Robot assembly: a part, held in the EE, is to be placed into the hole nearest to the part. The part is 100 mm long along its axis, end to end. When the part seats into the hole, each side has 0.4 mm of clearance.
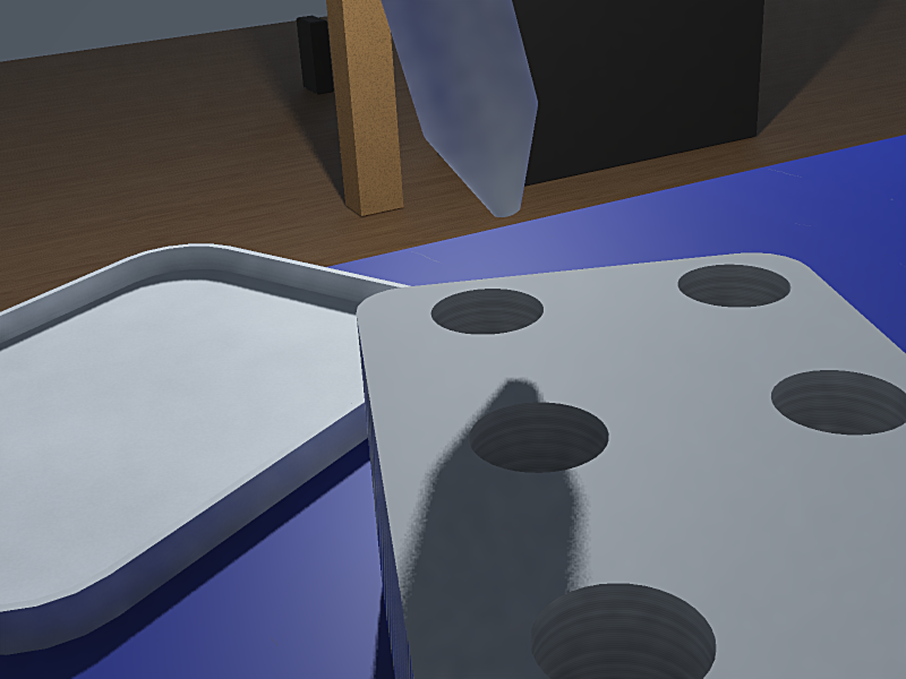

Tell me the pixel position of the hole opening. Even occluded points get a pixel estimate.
(487, 310)
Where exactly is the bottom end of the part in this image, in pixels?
(506, 210)
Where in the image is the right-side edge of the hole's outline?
(543, 308)
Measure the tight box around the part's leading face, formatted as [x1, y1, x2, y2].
[493, 203, 520, 217]
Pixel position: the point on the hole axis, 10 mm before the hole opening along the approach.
(485, 263)
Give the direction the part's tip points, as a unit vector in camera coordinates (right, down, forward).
[0.27, 0.81, 0.52]
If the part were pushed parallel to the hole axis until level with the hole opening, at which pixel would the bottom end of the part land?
(510, 310)
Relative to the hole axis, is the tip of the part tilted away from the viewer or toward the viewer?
Away
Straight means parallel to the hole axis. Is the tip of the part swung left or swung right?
It's swung right.
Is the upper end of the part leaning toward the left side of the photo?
Yes
